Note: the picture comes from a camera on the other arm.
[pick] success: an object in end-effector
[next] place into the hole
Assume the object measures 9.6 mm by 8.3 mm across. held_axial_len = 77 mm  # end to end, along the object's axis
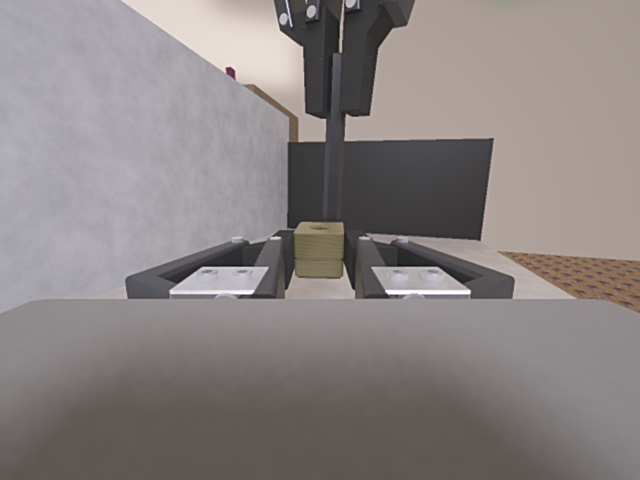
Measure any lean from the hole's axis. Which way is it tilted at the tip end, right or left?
left

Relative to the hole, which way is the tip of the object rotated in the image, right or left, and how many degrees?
Left, 2 degrees

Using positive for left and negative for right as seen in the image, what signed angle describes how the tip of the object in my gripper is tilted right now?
2°

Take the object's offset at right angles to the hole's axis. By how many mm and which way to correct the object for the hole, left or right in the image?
6.0 mm left

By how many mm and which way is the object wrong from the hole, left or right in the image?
6.0 mm right

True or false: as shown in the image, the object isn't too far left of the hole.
True
